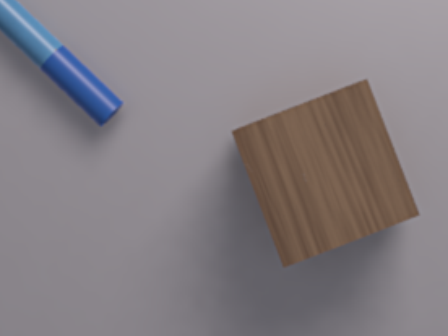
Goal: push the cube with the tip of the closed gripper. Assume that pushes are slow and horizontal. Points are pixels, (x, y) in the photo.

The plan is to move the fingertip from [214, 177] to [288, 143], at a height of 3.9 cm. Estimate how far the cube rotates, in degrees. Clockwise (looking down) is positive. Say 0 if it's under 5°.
28
